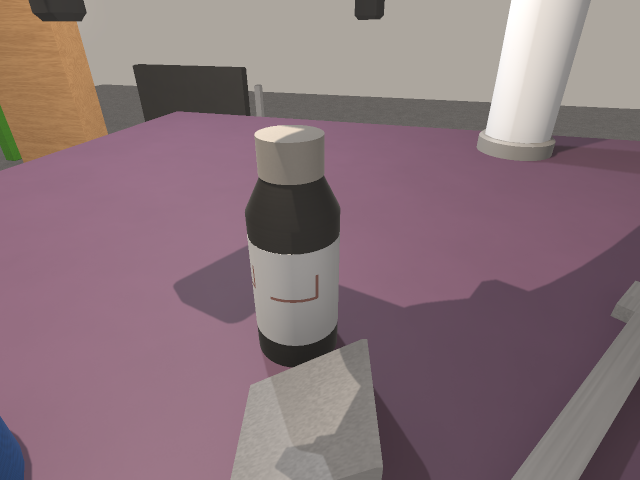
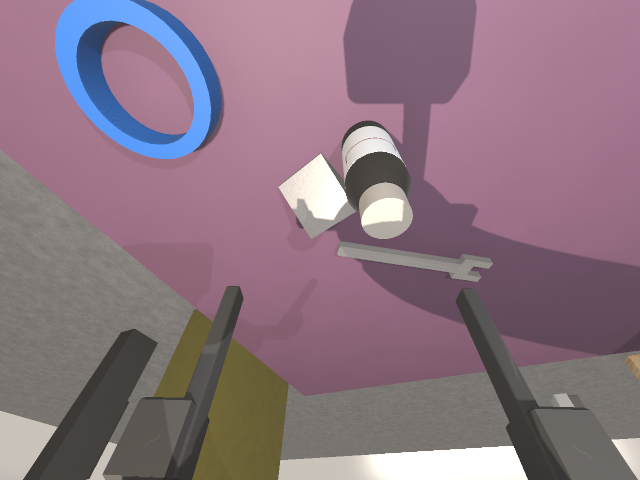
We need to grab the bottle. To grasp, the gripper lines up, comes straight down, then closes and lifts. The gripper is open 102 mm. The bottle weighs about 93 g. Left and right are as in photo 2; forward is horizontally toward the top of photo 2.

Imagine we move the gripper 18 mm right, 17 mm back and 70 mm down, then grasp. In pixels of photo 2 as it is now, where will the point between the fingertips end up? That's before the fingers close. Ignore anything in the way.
[366, 230]

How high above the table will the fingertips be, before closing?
80 mm

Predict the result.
The fingers miss it, and close on air.

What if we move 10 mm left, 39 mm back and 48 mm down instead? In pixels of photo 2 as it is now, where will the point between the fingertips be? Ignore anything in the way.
[327, 272]

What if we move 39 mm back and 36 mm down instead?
[341, 285]

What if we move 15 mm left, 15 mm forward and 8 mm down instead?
[317, 258]

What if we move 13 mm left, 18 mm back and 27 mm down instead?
[321, 274]
